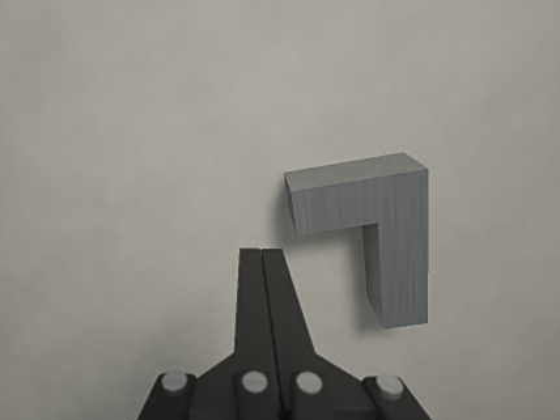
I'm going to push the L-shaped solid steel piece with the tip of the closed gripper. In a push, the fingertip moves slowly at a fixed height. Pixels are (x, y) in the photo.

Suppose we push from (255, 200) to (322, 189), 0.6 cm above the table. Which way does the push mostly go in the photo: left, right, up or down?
right

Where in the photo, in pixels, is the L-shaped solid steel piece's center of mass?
(374, 228)

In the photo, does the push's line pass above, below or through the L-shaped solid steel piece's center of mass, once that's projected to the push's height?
Above it

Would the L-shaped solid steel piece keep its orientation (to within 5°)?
No.
